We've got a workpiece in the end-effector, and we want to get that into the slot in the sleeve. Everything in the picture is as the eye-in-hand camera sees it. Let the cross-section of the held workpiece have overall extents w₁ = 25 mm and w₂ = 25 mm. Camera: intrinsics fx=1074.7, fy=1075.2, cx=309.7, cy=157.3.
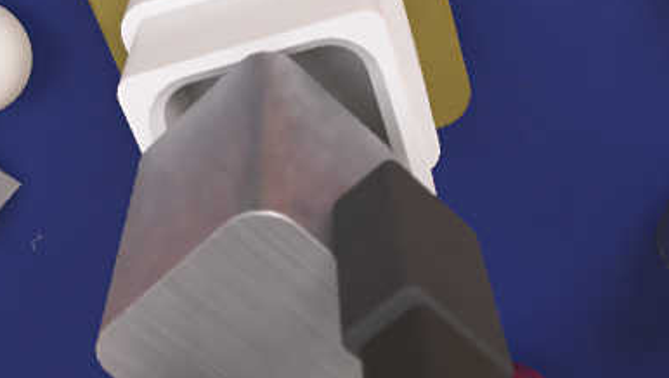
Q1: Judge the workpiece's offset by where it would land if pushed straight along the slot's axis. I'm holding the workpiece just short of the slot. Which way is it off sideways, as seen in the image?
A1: Left.
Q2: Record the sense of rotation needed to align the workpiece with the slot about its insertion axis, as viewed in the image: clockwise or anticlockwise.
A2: clockwise
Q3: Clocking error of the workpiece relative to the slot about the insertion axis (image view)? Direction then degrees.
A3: CCW 27.8 deg
